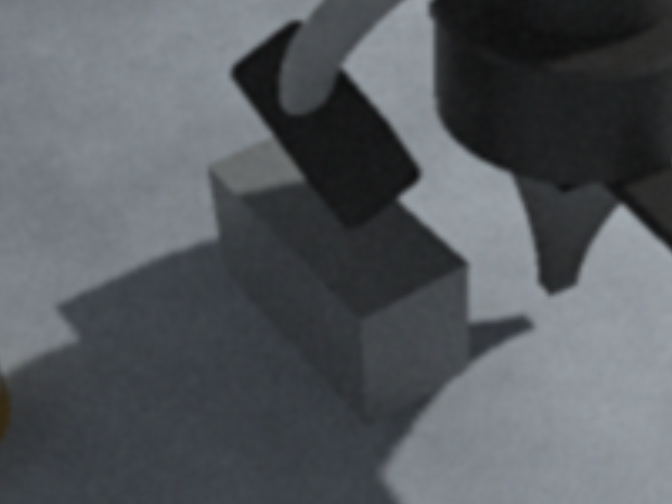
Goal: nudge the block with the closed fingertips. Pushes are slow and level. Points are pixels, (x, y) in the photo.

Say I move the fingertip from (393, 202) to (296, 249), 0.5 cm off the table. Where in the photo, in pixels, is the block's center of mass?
(336, 267)

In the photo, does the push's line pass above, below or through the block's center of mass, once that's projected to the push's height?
Above it

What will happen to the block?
It slides, and turns counterclockwise by about 30° (seen from above).
